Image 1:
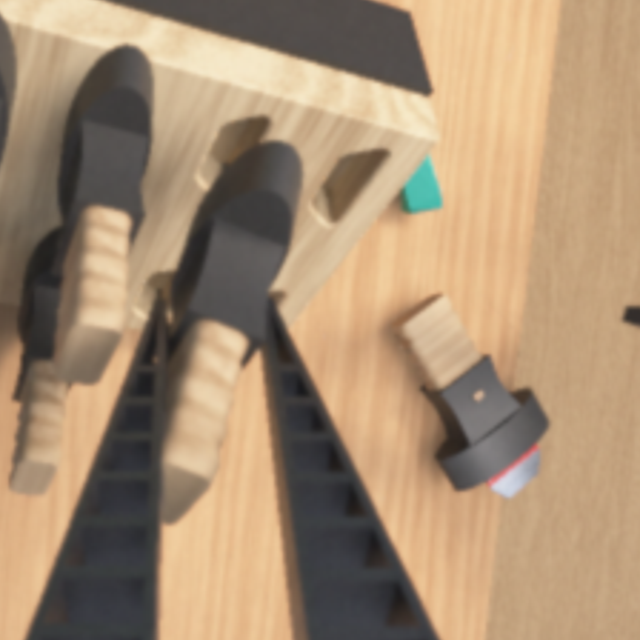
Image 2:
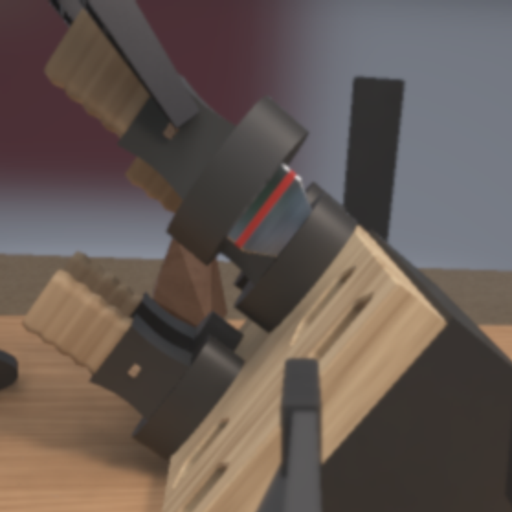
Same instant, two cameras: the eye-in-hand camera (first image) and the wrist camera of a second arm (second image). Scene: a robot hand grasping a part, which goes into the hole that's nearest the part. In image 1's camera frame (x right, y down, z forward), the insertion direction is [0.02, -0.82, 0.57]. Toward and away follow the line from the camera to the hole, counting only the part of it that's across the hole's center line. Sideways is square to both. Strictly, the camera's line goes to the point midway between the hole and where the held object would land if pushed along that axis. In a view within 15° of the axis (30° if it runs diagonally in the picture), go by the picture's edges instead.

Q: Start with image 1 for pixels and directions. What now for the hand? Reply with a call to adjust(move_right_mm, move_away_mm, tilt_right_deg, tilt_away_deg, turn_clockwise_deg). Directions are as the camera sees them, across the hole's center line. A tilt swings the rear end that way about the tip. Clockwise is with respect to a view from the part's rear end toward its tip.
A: adjust(-5.8, 11.9, 12, 6, 0)
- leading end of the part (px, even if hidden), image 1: (251, 181)
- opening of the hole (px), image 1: (229, 157)
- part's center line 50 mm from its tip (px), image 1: (214, 314)
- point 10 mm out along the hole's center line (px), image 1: (230, 180)
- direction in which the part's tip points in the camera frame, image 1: [0.24, -0.75, 0.61]
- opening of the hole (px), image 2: (321, 303)
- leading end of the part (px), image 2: (295, 234)
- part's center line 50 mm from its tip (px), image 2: (183, 138)
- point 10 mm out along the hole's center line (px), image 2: (300, 286)
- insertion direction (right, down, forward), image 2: [0.77, 0.55, 0.32]
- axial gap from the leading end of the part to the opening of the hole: 23.1 mm
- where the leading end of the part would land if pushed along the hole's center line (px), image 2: (345, 275)
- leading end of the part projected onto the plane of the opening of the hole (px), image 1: (247, 125)
